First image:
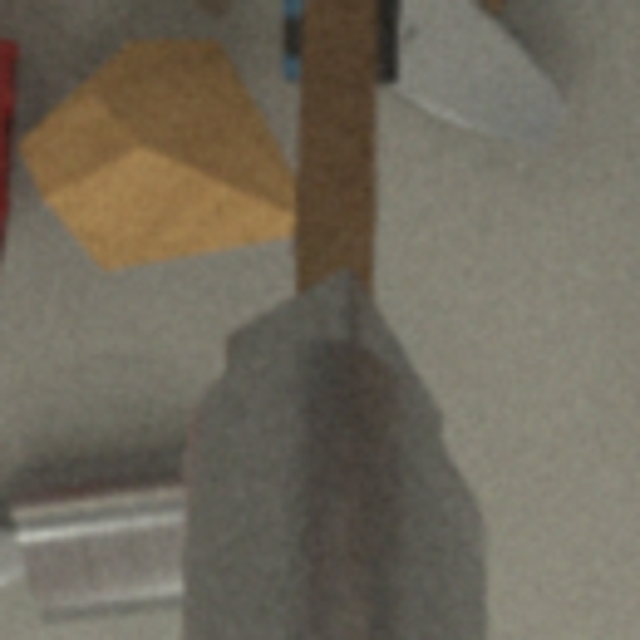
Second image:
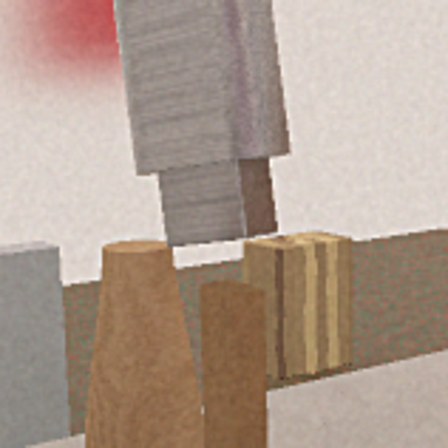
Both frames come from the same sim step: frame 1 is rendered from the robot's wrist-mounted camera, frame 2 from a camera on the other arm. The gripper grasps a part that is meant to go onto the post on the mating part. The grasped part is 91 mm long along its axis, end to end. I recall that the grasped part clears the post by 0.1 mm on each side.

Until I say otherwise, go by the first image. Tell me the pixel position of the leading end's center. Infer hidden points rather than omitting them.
[337, 376]
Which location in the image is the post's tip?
[334, 302]
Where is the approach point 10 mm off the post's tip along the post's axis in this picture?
[332, 384]
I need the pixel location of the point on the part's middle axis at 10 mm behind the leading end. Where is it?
[339, 487]
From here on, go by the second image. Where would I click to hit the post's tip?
[231, 286]
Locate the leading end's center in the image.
[222, 240]
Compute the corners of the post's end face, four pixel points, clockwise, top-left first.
[199, 283], [232, 278], [264, 289], [230, 294]
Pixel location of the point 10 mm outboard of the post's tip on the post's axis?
[229, 213]
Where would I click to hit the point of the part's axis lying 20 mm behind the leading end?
[203, 92]
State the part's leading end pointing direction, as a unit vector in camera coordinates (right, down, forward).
[0.13, 0.99, 0.03]
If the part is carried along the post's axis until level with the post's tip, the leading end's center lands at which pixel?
[224, 284]
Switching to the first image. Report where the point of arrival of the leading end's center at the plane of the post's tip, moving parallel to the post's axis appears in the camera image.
[338, 326]
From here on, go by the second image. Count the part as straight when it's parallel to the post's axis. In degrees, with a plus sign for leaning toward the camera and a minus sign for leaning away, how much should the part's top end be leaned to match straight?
+8°
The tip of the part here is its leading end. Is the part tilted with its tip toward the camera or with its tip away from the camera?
It's tilted 8° with its tip toward the camera.
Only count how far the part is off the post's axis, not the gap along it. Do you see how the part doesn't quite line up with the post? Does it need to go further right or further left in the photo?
It needs to go further right.
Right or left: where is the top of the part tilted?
left
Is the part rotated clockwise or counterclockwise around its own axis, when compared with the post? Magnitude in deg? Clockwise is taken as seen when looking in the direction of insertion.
30° counterclockwise
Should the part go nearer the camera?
Yes
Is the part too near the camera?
No
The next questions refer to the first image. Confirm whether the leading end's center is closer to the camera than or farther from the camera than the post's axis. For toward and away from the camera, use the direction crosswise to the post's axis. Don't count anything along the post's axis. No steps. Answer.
Farther
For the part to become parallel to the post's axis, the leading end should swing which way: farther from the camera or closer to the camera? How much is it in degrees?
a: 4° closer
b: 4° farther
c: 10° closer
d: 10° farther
d
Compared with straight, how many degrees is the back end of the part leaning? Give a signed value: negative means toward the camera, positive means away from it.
+10°
